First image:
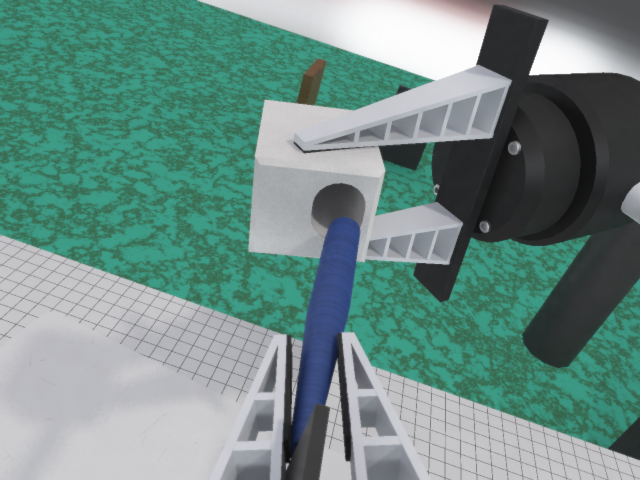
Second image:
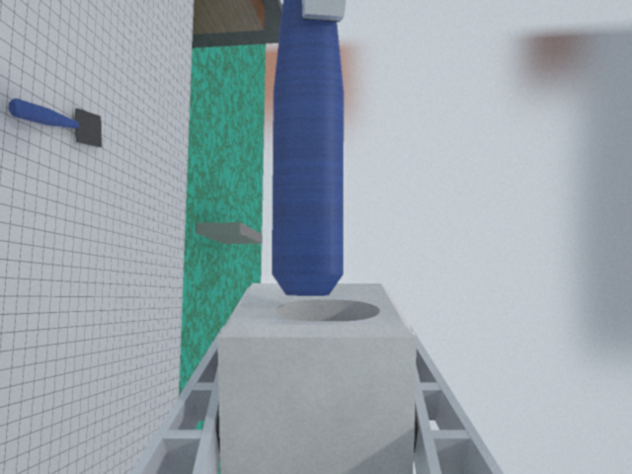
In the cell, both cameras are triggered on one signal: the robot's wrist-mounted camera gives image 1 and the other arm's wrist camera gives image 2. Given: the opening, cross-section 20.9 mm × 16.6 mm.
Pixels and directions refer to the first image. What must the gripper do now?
Tilt the held handle's tail end 9 deg to the right and 3 deg away from the viewer, pivoting on its leading end. Turn it 9 deg anticlockwise, as seen from its tail end. Move the held handle 4.4 mm toward the viewer. Then guide it straight in.
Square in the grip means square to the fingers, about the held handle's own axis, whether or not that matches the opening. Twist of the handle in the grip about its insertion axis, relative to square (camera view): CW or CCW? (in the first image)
CW
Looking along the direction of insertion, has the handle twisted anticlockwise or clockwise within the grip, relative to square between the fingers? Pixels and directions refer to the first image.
clockwise
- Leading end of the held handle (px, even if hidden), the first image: (343, 229)
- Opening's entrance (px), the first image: (337, 212)
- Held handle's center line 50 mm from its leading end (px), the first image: (322, 341)
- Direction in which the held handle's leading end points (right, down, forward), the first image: [0.14, -0.54, 0.83]
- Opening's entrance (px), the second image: (327, 309)
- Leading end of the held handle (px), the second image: (307, 295)
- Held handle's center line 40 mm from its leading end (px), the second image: (308, 91)
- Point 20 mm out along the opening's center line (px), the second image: (327, 209)
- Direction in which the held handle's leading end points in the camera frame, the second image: [0.00, 1.00, -0.05]
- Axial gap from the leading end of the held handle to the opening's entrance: 3.5 mm
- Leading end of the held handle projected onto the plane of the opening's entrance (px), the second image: (307, 312)
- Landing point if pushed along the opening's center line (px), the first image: (342, 223)
